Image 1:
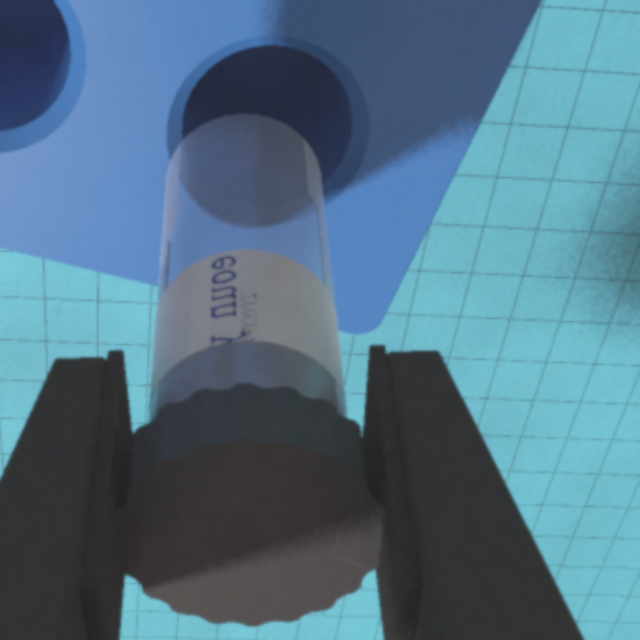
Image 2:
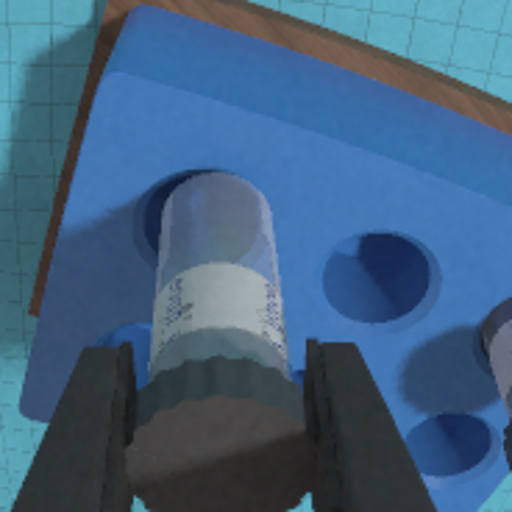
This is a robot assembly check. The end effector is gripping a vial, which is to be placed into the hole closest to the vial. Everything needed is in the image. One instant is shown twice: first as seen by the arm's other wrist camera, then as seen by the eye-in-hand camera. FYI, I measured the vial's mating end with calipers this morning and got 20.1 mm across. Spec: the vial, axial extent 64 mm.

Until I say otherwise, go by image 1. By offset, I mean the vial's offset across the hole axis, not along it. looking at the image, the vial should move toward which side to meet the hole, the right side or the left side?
the right side
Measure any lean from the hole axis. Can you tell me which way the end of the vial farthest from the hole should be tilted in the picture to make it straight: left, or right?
Right
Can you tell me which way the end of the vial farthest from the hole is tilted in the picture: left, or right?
Left
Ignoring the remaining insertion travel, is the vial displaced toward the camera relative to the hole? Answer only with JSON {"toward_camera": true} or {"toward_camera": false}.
{"toward_camera": false}
